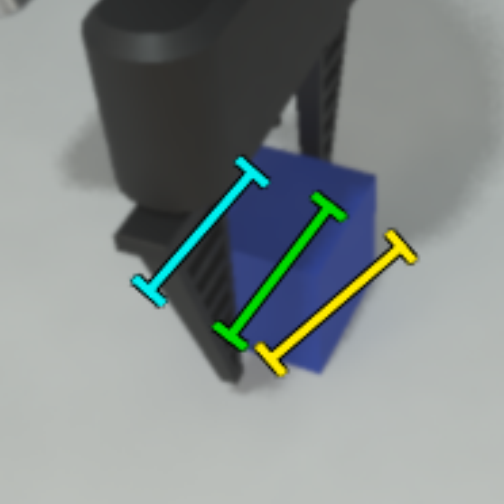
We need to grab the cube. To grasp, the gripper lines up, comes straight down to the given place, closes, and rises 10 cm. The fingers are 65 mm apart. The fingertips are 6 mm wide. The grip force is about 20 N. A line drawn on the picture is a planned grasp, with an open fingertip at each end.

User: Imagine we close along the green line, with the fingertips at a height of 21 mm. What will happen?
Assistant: It's held firmly, and lifts cleanly.
